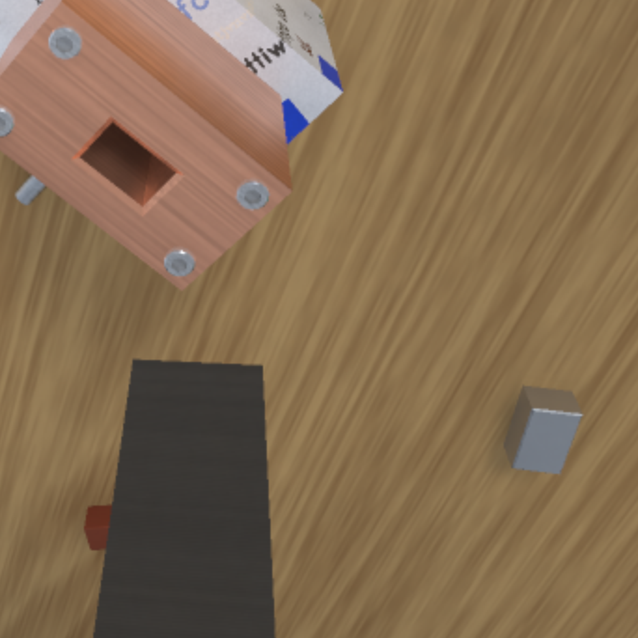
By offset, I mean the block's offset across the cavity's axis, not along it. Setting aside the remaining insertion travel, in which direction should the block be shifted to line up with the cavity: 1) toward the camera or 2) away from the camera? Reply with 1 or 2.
2
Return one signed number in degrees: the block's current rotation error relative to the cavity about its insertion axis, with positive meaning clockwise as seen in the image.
-41.7
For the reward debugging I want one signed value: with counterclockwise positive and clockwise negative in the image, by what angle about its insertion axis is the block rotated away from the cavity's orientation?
41.7°
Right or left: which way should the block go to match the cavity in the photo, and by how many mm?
Left, 15 mm
